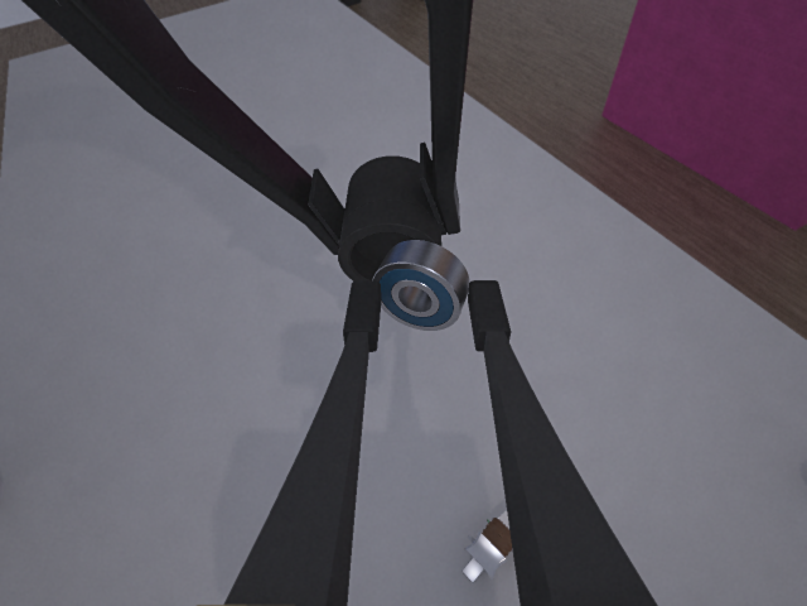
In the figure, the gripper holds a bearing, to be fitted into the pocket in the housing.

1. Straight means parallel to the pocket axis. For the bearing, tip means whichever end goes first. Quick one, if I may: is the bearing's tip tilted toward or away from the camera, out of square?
Away

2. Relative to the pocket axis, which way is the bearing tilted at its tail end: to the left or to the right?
Left

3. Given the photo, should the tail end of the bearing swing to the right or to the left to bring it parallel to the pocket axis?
Right

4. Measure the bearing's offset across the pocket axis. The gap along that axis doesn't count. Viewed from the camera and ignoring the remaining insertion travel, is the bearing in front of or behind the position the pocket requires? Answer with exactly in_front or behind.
in_front

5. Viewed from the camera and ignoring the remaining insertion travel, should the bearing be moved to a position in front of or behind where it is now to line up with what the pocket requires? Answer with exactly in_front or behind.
behind

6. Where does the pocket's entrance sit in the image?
[390, 262]

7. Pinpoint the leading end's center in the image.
[426, 276]

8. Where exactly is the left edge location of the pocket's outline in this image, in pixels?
[350, 260]

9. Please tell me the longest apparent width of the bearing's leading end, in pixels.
90 px

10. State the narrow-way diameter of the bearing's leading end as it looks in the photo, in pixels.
62 px

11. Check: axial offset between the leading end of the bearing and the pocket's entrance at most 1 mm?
No

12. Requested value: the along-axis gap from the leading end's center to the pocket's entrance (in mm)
16.9 mm

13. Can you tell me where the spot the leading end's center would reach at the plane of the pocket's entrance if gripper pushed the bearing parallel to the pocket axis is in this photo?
[425, 239]
